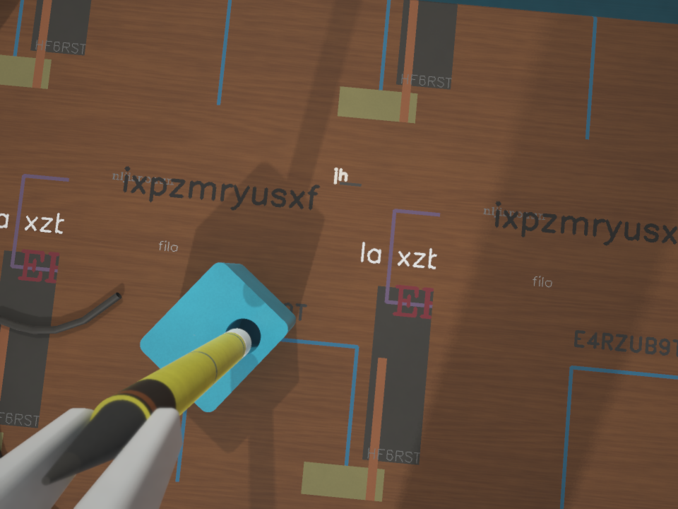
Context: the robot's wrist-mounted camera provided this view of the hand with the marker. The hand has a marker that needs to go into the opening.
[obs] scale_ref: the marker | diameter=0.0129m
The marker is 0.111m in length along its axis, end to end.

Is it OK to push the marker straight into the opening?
Yes. It's lined up and straight, so push it straight in.
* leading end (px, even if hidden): [237, 342]
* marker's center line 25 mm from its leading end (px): [219, 355]
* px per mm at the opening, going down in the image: 2.2
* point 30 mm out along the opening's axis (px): [223, 349]
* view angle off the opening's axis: 17°
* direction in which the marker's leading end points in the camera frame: [0.00, 0.04, 1.00]
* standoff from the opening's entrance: 12.0 mm
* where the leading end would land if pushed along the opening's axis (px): [243, 338]
